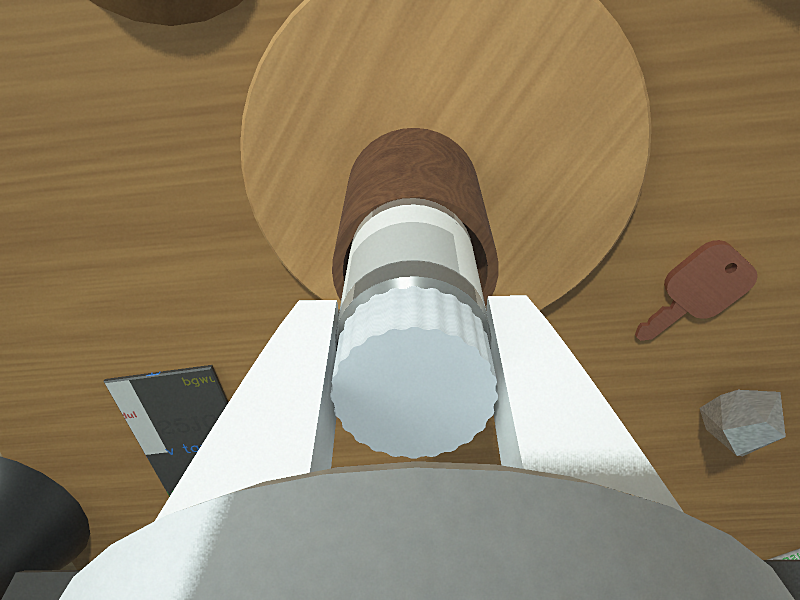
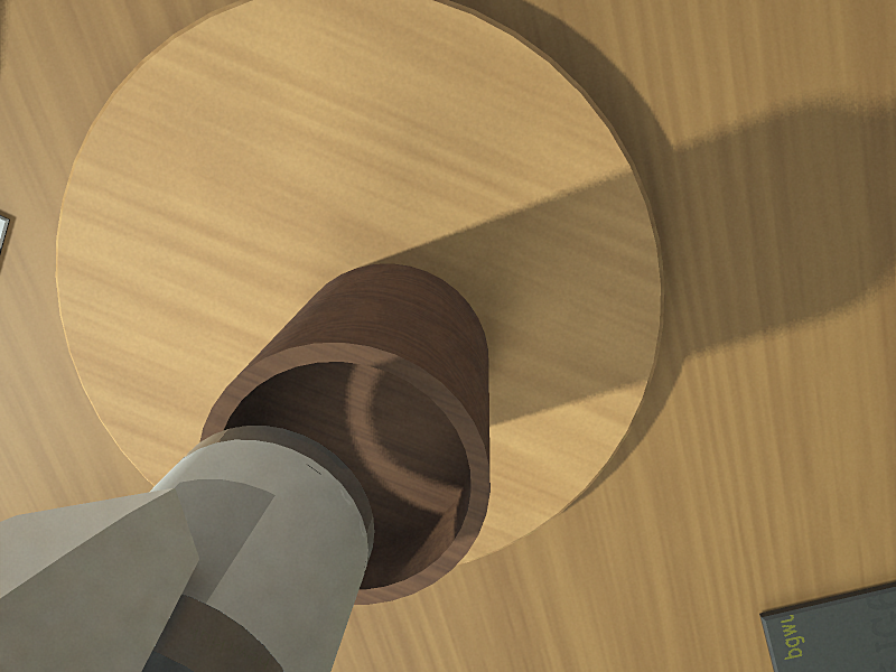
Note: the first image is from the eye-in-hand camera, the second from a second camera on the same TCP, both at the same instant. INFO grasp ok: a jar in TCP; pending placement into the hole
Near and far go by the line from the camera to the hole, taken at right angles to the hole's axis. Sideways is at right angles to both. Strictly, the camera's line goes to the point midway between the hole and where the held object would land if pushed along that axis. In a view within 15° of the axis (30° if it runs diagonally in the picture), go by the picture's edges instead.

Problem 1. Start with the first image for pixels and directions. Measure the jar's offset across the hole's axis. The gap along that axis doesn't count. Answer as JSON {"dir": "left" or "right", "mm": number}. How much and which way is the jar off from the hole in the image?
{"dir": "left", "mm": 1}
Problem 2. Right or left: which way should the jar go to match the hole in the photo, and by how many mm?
Right, 1 mm
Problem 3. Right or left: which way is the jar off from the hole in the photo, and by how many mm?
Left, 1 mm
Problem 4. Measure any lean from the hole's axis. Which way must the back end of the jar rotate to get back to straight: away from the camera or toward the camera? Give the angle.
Away from the camera, 3.0°
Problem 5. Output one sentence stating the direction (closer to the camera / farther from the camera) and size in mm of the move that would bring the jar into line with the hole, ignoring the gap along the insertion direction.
Move it 8 mm farther from the camera.
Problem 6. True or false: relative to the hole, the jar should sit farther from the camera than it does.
True
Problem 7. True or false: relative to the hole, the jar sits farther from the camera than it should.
False
